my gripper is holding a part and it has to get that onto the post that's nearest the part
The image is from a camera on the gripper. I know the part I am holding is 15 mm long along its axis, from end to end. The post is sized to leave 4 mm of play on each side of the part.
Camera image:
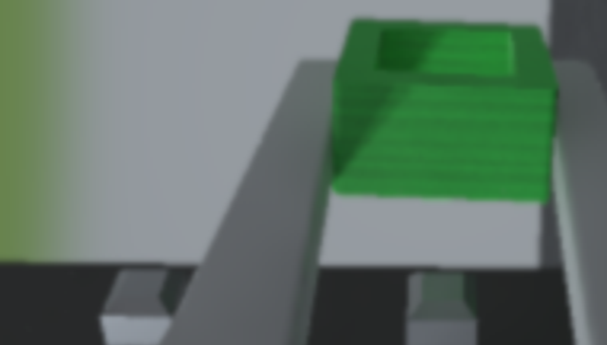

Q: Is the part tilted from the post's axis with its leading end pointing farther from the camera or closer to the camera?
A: closer
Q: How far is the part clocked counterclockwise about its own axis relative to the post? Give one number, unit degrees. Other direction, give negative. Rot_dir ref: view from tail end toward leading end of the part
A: 0
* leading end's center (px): (441, 155)
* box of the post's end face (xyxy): [421, 273, 463, 301]
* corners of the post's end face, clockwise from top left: (422, 273), (462, 273), (463, 301), (421, 300)
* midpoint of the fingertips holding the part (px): (444, 78)
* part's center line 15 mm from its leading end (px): (445, 51)
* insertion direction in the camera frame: [0.00, 0.86, 0.50]
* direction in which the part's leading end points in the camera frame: [-0.03, 0.94, 0.35]
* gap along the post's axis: 22.4 mm
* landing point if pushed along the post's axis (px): (440, 281)
